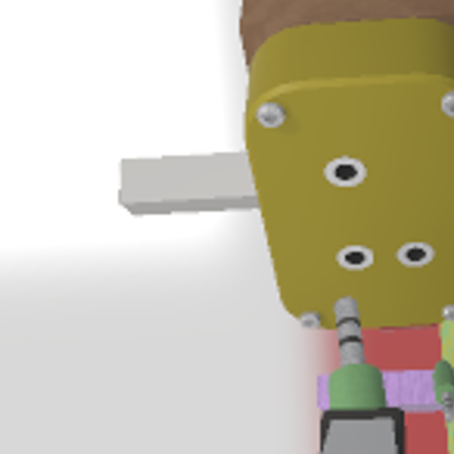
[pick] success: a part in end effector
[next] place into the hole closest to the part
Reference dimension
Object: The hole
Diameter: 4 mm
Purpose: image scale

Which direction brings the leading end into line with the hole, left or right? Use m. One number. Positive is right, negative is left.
0.0000
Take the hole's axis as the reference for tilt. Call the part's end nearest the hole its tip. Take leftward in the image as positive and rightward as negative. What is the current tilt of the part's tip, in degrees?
6°
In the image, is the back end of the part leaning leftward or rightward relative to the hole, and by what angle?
Rightward, 6°
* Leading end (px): [345, 302]
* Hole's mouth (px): [345, 172]
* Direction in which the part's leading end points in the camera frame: [-0.12, -0.70, 0.70]
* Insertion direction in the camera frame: [-0.02, -0.73, 0.69]
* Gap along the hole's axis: 0.0283 m
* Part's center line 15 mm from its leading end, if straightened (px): [345, 387]
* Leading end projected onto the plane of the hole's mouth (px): [345, 172]
